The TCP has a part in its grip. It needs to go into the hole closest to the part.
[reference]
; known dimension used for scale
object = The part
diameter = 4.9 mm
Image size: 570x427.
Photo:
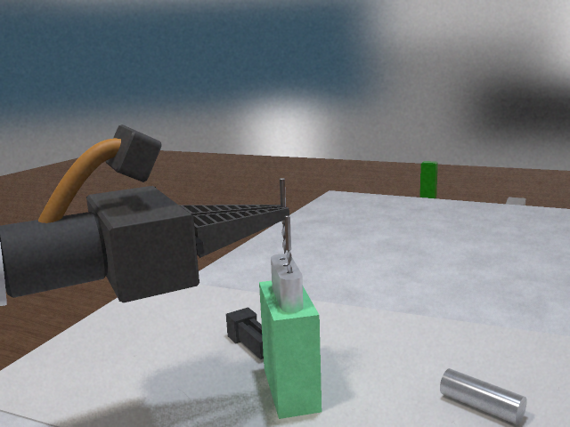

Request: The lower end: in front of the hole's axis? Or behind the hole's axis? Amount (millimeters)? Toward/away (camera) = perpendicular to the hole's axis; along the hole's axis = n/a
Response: Unclear from this view: probably between 4.0 mm in front and 6.0 mm behind. I'd look again from closer, or from another side.
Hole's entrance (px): (285, 265)
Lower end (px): (285, 253)
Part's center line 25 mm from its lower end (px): (284, 226)
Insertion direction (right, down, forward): [0.04, 0.96, 0.28]
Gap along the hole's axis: 12.0 mm
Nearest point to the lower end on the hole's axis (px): (285, 252)
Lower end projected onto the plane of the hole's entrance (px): (285, 265)
